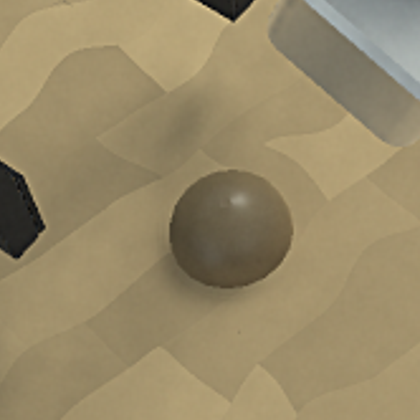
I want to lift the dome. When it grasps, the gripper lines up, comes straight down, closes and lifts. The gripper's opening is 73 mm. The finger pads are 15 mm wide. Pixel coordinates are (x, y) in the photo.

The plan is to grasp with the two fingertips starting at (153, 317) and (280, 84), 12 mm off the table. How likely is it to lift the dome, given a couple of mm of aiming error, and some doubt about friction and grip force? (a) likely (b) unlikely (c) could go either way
b
